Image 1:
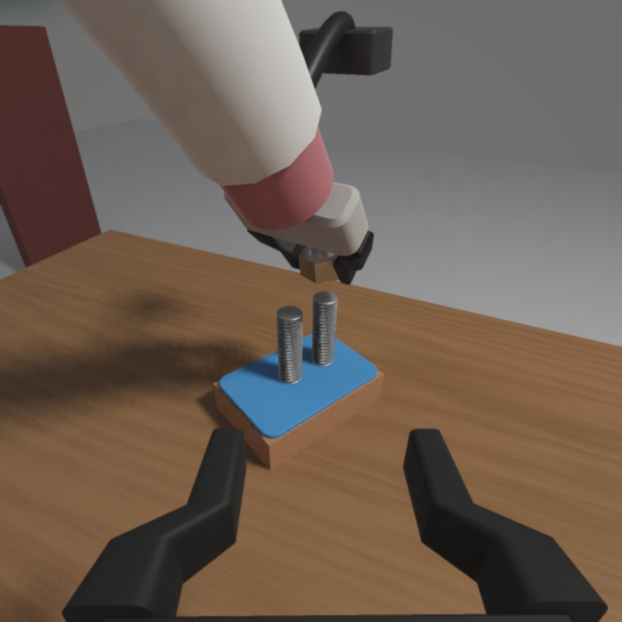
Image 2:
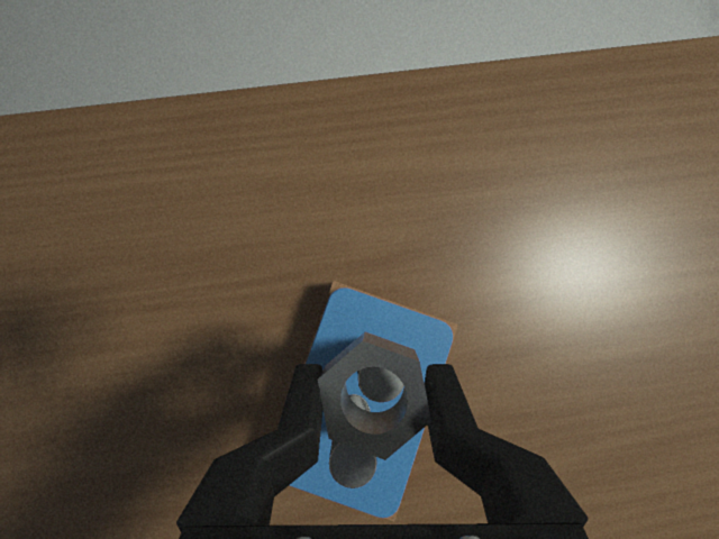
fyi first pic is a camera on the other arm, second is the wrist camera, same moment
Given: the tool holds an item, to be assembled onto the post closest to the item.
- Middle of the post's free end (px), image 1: [325, 297]
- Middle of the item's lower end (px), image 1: [324, 271]
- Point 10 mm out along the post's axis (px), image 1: [325, 286]
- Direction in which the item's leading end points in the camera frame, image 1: [0.08, 0.82, 0.56]
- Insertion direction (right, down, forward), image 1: [-0.02, 0.83, 0.55]
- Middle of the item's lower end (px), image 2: [374, 382]
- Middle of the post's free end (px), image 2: [381, 378]
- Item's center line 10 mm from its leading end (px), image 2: [374, 392]
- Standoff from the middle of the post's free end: 19.9 mm
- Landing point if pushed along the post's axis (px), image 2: [371, 370]
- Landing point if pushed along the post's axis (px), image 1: [323, 293]
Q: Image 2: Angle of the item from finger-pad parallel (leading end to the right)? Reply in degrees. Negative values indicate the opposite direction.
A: 4
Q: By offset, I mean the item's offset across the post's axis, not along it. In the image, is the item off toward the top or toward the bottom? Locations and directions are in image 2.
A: Top
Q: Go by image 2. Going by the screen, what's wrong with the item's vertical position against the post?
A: It's high
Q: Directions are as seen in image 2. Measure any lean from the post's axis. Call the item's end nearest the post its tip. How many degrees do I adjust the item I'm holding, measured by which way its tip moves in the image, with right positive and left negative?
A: -4°
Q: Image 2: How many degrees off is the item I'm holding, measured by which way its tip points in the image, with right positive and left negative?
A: 4°
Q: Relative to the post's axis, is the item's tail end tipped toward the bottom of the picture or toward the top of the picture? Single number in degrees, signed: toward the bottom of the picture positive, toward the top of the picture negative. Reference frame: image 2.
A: 4
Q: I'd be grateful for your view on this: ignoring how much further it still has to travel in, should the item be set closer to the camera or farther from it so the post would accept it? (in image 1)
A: closer
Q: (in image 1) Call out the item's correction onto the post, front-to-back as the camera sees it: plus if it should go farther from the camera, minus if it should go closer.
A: -4.7 mm
